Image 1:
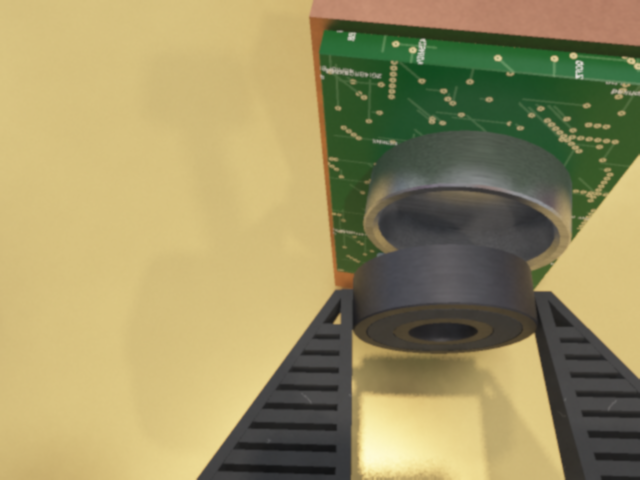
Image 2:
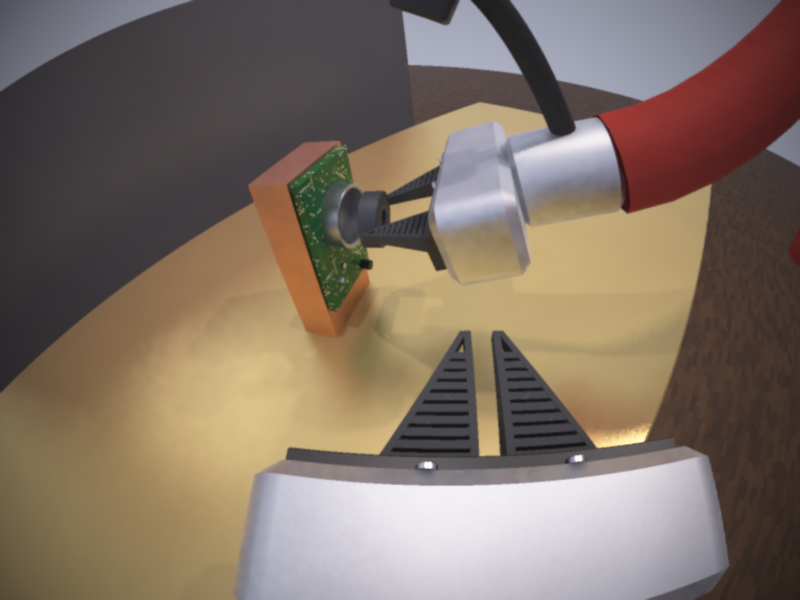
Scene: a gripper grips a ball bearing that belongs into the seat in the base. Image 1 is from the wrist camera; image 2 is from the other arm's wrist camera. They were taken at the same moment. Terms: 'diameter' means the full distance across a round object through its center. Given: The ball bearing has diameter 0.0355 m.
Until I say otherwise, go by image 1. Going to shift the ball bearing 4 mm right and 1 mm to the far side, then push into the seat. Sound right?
No. Tilt the ball bearing's tail end 8° left, pivoting on its leading end. Then make that move, and guide it straight in.
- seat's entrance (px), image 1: (462, 237)
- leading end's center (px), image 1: (439, 279)
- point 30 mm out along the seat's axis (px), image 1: (449, 377)
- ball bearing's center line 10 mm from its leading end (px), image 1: (442, 327)
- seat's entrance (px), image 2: (354, 216)
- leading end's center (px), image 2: (366, 219)
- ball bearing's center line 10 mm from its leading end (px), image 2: (382, 219)
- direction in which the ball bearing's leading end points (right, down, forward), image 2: [-0.98, -0.06, 0.19]
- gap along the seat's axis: 11 mm
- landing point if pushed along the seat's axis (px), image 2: (351, 218)
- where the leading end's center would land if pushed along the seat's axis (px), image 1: (444, 233)
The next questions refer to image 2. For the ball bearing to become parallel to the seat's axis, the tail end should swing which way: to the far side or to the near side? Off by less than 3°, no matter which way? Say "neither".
near side
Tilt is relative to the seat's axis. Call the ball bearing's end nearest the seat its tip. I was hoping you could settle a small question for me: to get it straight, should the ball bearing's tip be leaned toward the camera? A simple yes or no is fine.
No
